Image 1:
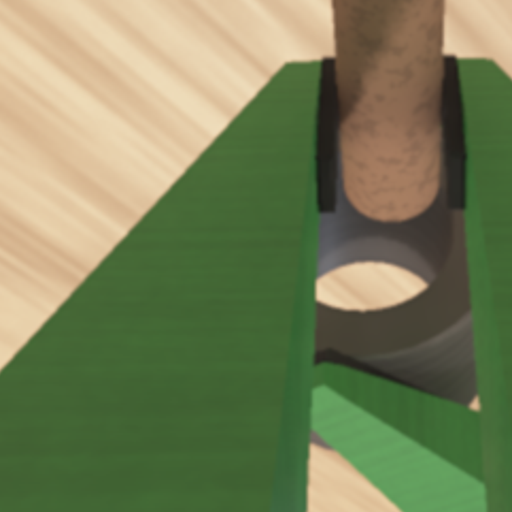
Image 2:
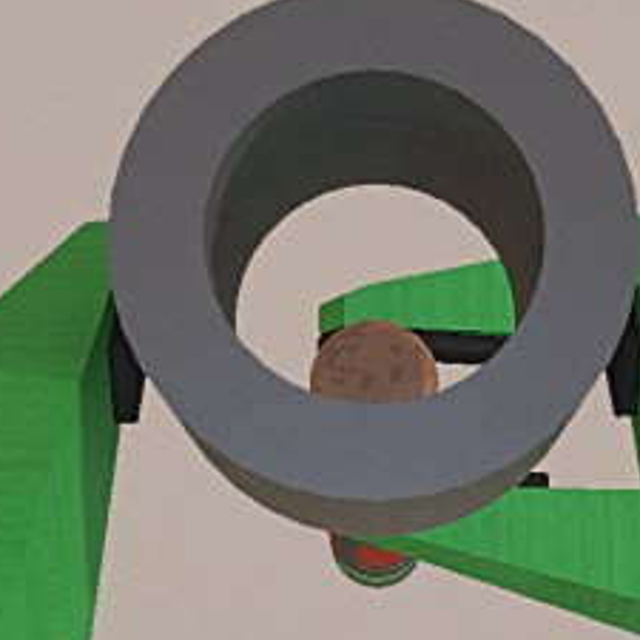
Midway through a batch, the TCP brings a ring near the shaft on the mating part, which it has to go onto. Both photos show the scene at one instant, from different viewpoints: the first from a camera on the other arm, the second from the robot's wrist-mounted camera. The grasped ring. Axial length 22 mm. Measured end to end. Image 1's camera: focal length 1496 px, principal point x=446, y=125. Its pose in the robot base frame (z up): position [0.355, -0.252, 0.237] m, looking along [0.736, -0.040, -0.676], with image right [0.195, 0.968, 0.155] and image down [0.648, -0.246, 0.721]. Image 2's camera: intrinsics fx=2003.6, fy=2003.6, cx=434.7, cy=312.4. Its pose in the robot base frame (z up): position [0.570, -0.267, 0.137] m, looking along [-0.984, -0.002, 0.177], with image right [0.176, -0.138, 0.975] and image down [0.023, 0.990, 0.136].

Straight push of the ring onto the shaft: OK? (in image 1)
Yes. It's lined up and straight, so guide it straight on.
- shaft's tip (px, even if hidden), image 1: x=391, y=185
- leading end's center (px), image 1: x=363, y=226
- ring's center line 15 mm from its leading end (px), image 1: x=367, y=303
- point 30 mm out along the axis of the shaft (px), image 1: x=394, y=339
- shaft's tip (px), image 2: x=374, y=381
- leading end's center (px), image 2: x=375, y=319
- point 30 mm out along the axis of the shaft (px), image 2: x=372, y=279
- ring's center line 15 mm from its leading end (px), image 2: x=374, y=264
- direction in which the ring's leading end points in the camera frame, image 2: [-0.03, 0.19, 0.98]
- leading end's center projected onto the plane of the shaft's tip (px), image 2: x=375, y=339
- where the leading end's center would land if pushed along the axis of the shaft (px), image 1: x=361, y=187
